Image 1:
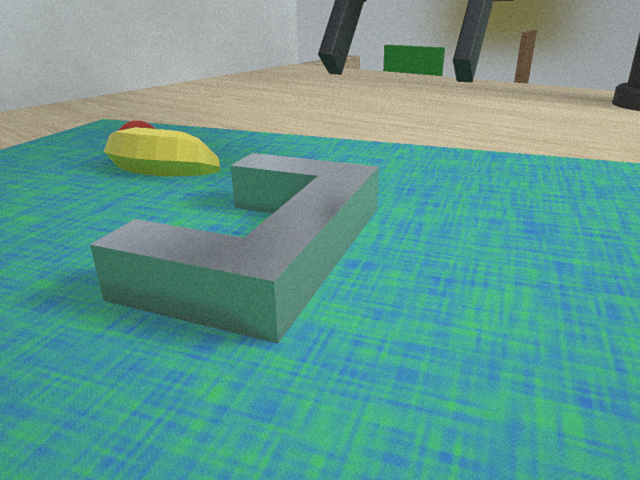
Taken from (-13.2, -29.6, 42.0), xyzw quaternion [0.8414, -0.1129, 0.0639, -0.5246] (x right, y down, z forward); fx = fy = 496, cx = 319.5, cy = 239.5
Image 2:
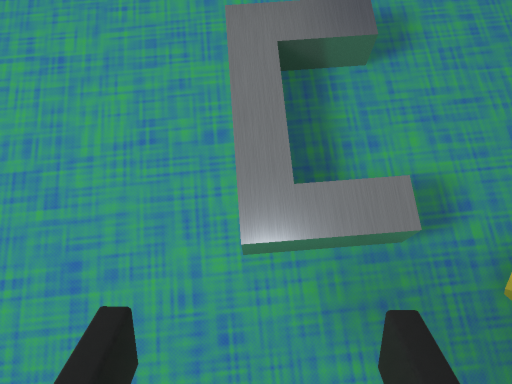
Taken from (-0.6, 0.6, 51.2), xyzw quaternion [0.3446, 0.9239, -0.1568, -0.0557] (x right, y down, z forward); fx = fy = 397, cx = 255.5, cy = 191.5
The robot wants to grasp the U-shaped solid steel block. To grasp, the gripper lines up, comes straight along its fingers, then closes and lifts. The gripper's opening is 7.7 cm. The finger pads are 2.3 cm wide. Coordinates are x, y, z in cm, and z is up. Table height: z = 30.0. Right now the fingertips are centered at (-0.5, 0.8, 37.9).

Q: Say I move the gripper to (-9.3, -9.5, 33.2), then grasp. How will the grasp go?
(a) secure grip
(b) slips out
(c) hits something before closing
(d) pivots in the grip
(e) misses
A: b
